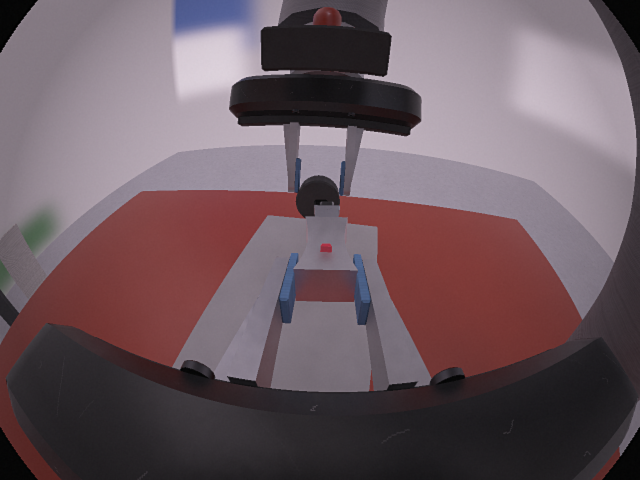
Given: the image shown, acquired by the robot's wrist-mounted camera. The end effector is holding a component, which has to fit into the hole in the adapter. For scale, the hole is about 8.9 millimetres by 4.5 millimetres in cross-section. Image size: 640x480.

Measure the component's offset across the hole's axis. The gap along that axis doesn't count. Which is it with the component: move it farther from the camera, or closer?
Move it farther from the camera, 1.6 mm.
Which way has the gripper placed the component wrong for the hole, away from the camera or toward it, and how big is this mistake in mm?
Toward the camera, 1.6 mm.
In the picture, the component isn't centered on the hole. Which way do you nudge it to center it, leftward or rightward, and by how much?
Leftward, 3.7 mm
